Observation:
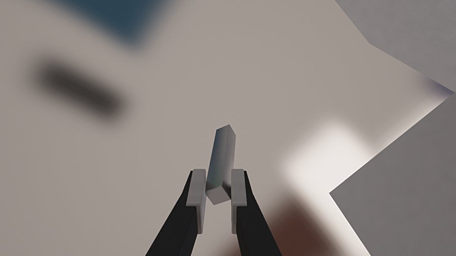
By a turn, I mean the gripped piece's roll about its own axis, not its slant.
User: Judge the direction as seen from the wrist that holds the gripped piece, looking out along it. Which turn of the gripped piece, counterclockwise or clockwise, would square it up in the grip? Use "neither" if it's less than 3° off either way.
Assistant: Clockwise
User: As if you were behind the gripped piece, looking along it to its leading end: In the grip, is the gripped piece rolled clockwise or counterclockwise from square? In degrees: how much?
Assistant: 28° counterclockwise
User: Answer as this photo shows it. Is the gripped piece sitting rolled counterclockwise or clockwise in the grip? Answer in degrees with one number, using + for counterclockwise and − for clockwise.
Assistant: +28
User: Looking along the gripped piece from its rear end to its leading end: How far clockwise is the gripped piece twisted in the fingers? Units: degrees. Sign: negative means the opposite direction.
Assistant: -28
